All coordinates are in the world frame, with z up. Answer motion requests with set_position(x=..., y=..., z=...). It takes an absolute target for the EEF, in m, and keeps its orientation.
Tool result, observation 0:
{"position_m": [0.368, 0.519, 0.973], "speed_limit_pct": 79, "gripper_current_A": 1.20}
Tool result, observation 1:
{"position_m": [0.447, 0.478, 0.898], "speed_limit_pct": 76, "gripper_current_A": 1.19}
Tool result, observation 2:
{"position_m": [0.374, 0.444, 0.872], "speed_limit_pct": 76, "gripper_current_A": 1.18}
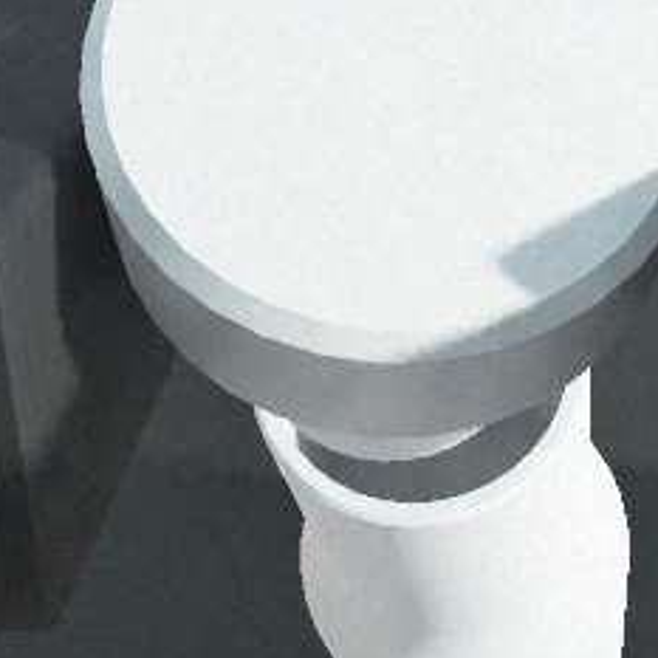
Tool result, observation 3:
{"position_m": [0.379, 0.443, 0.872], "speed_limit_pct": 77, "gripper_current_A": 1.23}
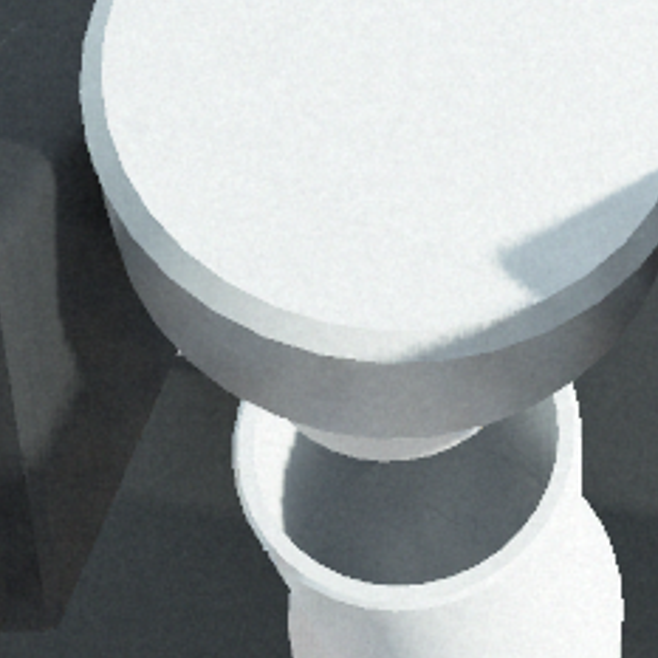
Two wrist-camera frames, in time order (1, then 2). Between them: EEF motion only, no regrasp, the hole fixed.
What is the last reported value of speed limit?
77%
